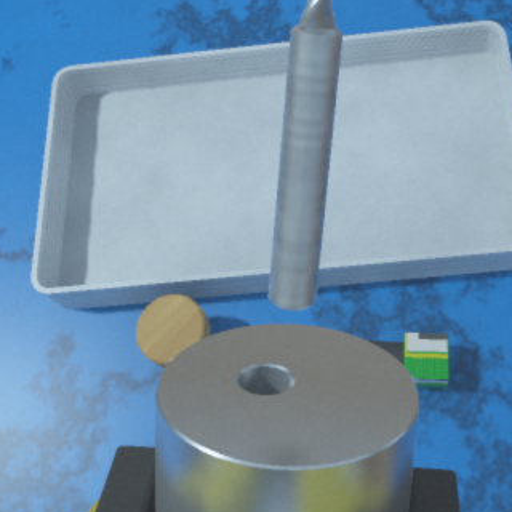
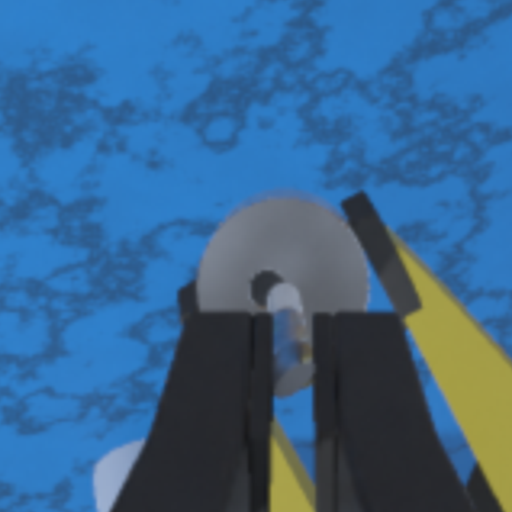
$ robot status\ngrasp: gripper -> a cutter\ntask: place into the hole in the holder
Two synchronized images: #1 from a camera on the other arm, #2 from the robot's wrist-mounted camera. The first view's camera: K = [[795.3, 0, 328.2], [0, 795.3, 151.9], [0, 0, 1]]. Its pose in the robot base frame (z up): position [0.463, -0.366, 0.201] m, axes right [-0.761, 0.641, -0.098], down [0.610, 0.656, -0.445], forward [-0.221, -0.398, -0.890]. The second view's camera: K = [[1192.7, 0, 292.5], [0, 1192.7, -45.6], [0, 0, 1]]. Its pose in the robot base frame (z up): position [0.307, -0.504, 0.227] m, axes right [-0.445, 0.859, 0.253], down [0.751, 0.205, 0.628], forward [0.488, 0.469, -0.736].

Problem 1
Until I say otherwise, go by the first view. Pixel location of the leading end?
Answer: (291, 301)
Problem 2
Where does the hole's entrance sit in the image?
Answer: (265, 379)
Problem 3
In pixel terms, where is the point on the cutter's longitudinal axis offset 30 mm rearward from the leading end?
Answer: (315, 49)
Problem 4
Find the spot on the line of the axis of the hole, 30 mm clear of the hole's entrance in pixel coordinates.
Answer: (276, 145)
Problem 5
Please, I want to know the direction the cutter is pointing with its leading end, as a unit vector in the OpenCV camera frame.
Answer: [-0.10, 0.96, 0.24]
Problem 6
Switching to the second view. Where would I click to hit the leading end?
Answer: (283, 299)
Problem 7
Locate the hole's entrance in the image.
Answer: (267, 289)
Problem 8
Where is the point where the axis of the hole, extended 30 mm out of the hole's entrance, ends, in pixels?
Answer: (262, 317)
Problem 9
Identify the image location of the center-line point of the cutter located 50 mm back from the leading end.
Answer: (290, 348)
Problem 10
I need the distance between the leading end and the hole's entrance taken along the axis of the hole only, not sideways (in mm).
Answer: 11.4 mm
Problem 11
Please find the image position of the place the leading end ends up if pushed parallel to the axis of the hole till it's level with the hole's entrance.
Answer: (284, 289)
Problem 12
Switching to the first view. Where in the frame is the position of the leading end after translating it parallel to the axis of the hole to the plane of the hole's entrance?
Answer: (287, 387)
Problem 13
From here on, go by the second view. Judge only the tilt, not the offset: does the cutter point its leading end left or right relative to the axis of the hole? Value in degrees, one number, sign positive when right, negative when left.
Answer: -1.5
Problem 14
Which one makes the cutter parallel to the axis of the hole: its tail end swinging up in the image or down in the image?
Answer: Down
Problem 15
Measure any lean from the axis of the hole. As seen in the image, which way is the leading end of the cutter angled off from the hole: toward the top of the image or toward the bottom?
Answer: bottom
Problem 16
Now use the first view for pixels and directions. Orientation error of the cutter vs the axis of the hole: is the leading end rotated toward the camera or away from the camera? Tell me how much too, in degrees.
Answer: Toward, 0.6°
